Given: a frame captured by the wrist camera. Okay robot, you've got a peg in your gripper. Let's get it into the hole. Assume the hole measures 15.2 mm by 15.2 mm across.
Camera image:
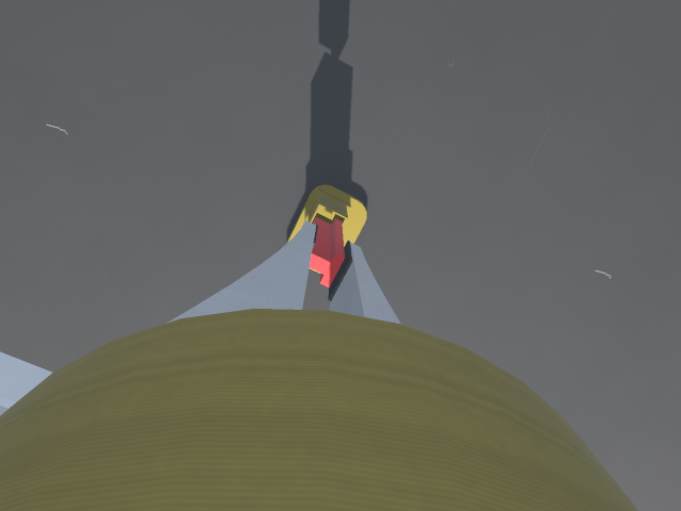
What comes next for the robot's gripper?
It's lined up and straight, so push it straight in.
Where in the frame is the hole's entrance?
(326,224)
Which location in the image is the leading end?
(324,226)
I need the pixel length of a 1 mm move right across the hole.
1.8
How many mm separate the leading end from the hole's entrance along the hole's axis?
Unclear when looking along the axis: about 0 to 20 mm. A look from the side would settle it.
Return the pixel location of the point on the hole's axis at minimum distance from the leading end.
(326,227)
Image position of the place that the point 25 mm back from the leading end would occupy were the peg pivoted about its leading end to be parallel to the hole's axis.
(323,238)
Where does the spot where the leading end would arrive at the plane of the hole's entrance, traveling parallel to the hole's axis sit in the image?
(325,223)
